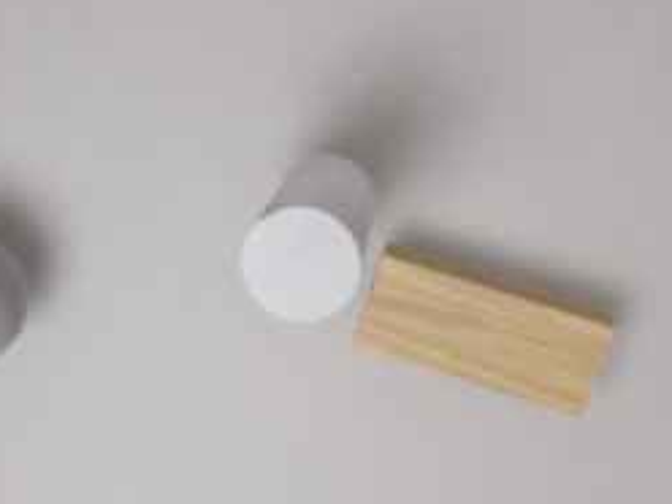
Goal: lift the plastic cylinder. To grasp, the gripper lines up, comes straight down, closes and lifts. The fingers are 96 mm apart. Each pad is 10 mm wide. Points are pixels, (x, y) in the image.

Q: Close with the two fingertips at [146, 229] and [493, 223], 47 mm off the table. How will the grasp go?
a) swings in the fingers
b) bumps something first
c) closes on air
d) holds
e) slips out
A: d
